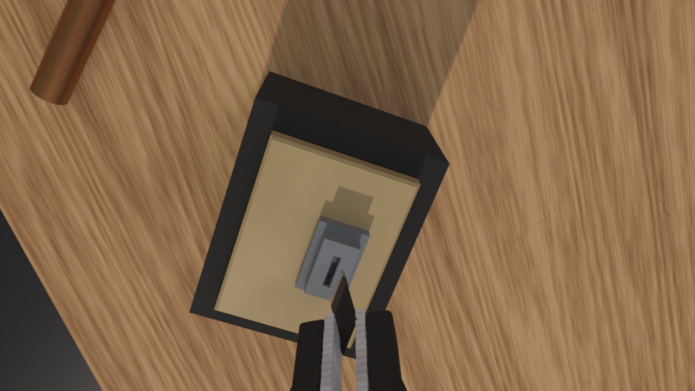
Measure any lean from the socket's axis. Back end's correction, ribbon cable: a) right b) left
b
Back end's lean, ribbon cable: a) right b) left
a
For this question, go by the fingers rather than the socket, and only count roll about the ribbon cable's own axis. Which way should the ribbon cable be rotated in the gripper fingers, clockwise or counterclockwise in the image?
Counterclockwise
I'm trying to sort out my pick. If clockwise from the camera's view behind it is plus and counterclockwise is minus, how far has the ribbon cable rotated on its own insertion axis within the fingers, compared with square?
31°
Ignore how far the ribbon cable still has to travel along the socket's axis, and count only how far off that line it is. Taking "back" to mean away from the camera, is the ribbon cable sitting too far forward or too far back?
too far forward
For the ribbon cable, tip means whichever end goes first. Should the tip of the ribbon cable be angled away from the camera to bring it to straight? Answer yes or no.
no
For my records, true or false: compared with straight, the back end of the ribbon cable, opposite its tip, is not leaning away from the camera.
True
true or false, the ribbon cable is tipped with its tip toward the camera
false
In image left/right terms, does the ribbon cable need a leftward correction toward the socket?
Yes
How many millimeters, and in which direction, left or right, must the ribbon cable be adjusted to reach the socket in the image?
1.0 mm, left
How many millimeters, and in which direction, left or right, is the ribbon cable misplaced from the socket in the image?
1.0 mm, right
